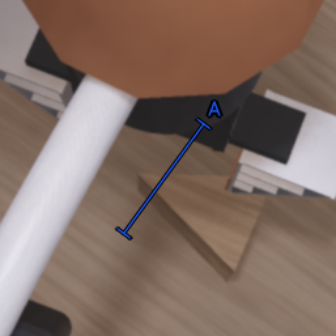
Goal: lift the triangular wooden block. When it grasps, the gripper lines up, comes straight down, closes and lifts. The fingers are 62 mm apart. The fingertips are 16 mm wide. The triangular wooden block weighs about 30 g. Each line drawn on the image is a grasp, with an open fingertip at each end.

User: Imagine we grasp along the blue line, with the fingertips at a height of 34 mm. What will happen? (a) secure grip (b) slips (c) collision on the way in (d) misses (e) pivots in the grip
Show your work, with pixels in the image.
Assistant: Open fingertips: (123, 233) and (203, 124)
Way in: clear.
The fingers overlap it by 4 mm from their tips.
Width at the pads: 14 mm
Once gripped, the pads press on it about 20° from head-on.
Weight: about 30 g
Center of mass: (212, 215), 26 mm horizontally from the middle of where it's gripped
The pads can hold that.
Answer: a
